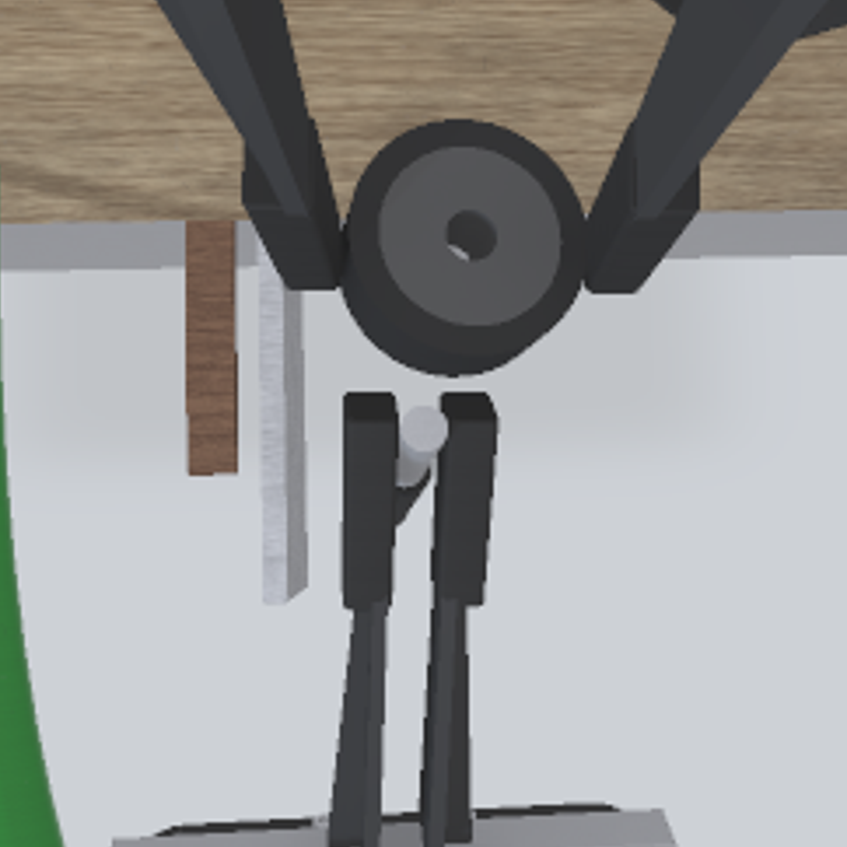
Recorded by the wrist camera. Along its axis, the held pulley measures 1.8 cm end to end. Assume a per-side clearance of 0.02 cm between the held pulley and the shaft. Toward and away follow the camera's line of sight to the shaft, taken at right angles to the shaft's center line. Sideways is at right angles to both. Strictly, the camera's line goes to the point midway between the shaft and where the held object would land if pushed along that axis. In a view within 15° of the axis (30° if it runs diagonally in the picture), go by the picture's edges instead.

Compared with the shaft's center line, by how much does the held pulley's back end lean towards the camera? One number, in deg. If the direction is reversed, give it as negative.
+1
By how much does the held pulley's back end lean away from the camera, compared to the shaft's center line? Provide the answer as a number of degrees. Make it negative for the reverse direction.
-1
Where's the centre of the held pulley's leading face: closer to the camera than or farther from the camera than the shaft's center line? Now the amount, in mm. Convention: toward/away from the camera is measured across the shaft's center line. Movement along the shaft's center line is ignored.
farther, 29 mm
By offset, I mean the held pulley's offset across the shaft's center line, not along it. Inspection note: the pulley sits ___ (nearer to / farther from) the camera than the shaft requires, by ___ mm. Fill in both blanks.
Farther from, 29 mm
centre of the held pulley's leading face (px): (448, 268)
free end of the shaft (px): (424, 428)
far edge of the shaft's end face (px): (432, 406)
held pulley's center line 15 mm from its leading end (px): (467, 241)
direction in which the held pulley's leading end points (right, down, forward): [-0.22, 0.17, 0.96]
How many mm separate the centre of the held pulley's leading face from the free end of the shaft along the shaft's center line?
Unclear from nearly end-on: probably 0 to 5 mm. A look from the side would settle it.
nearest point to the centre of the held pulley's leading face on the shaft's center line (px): (425, 425)
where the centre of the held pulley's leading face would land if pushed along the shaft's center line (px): (447, 272)
